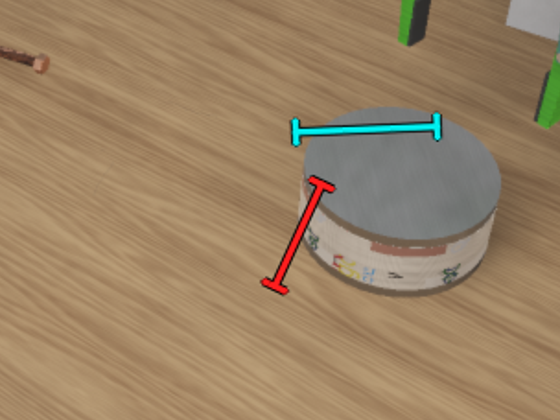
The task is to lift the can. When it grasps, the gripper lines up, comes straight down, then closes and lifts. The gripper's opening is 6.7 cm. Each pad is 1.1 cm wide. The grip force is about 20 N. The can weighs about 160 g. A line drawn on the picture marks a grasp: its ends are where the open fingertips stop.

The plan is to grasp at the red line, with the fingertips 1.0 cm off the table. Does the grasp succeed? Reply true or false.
false
